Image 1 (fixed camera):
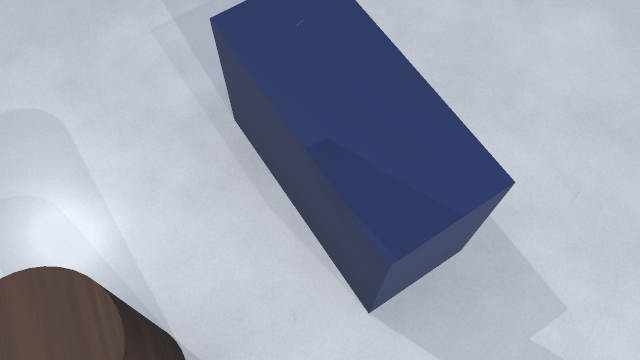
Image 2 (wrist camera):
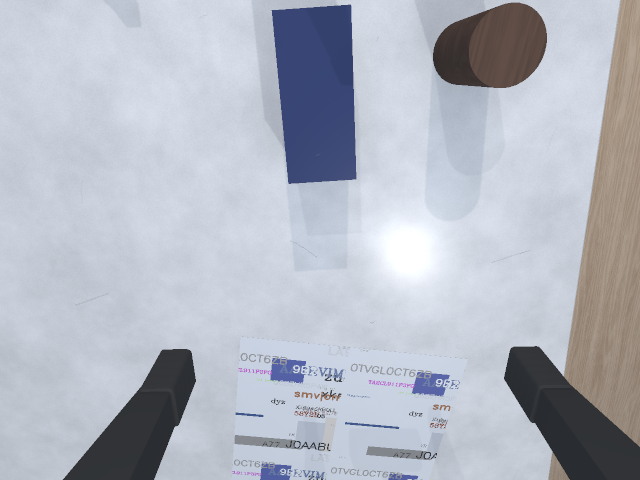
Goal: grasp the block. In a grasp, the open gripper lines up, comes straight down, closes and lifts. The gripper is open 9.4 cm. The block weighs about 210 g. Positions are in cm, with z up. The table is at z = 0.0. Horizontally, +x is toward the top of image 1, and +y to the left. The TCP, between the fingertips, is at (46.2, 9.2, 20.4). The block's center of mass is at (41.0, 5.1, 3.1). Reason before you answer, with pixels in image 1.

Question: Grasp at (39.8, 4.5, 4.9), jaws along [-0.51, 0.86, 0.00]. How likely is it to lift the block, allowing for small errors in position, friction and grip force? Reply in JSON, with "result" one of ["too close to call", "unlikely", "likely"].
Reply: Open fingertips: (228, 225) and (494, 83)
Their height above the table: 4.9 cm
Way in: clear.
The fingers overlap it by 1.2 cm from their tips.
Width at the pads: 4.1 cm
Once gripped, the pads press on it head-on.
Weight: about 210 g
Center of mass: (346, 144), 1.3 cm horizontally from the middle of where it's gripped
The pads can hold that.
Answer: {"result": "likely"}
